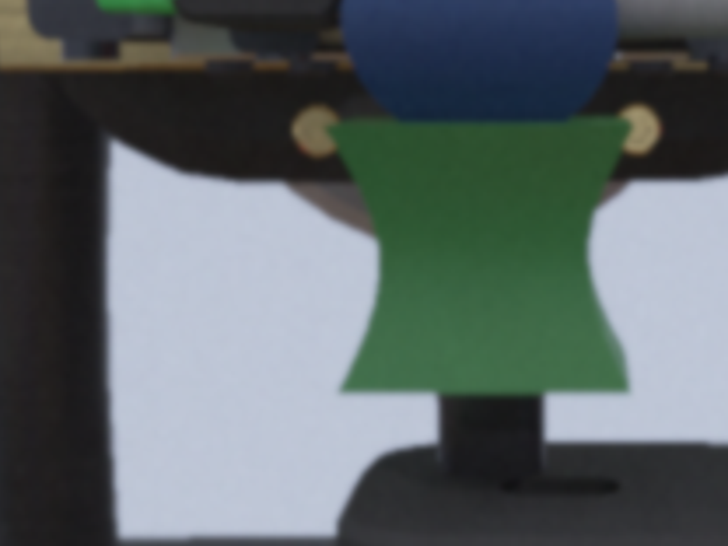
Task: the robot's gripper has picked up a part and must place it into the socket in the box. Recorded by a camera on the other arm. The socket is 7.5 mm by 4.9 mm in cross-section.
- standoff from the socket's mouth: 1 mm
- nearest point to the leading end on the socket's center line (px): (560, 468)
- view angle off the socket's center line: 76 degrees
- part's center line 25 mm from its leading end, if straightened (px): (484, 36)
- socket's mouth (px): (560, 486)
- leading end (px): (492, 470)
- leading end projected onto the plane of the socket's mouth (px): (492, 489)
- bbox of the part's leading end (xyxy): [439, 463, 545, 478]
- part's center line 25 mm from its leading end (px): (484, 36)
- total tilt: 0 degrees
